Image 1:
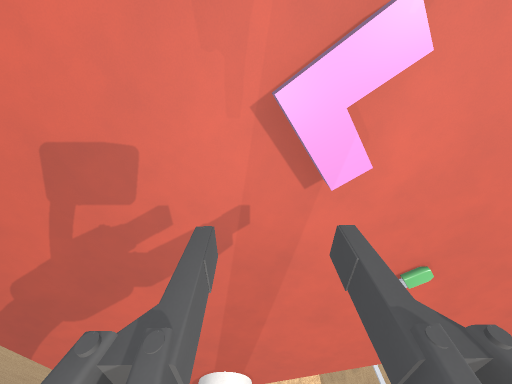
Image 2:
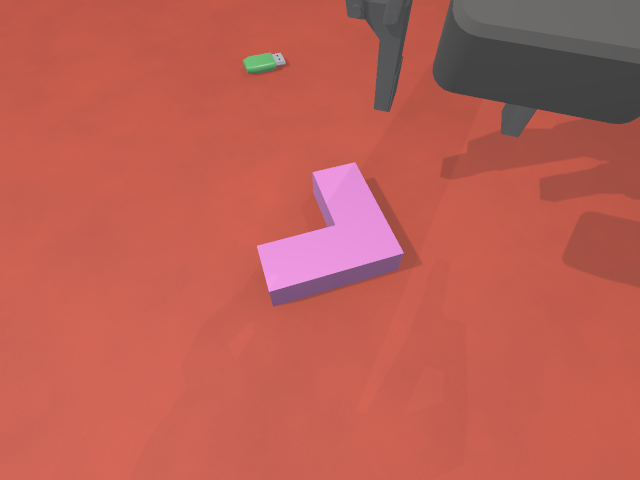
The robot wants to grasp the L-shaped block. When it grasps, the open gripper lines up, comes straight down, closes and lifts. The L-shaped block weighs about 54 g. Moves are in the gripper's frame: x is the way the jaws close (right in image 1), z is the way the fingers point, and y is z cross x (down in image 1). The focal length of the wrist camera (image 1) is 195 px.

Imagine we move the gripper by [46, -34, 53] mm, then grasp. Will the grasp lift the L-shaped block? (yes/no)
no

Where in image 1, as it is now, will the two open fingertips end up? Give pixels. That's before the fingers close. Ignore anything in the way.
[300, 139] and [387, 139]

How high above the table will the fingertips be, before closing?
12 mm

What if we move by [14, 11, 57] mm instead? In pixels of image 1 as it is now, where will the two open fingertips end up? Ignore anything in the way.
[249, 198] and [321, 197]

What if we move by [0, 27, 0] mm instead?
[221, 280] and [322, 278]

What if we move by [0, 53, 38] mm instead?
[231, 259] and [301, 258]

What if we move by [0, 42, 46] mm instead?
[231, 240] and [301, 239]

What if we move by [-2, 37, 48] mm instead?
[228, 233] and [298, 232]

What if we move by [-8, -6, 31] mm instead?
[210, 196] and [303, 195]
